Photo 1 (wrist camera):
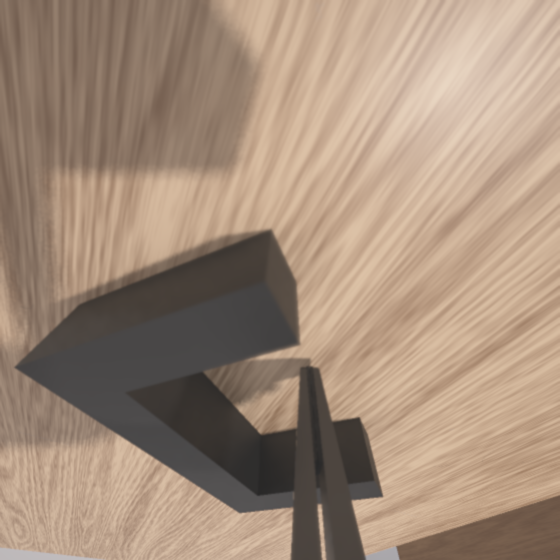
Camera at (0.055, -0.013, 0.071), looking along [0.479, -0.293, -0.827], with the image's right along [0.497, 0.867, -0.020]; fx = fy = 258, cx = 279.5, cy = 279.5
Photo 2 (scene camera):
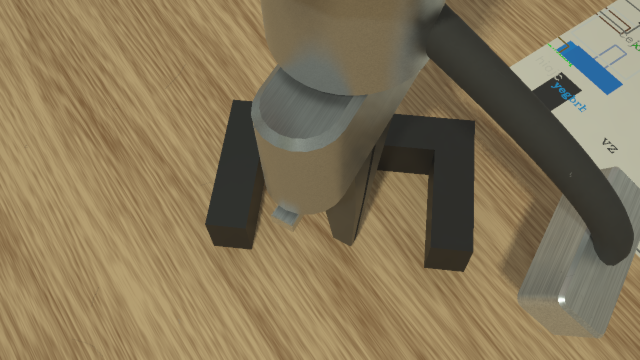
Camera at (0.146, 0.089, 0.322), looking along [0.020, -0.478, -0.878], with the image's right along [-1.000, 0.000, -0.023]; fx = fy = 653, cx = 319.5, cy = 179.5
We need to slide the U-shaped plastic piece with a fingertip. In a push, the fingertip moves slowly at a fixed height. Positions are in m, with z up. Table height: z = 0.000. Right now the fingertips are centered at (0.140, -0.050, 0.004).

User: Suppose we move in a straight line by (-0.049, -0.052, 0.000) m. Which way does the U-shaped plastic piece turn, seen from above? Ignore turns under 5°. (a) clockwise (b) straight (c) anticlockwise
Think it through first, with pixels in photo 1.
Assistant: The push goes from (308, 373) to (128, 343).
In photo 1, it goes mostly left.
The center of mass is at (229, 417). Projected to the push's height, it's at (232, 396).
The push's line passes above the center of mass.
Pushing left, above the center of mass, turns it counterclockwise.
Answer: c
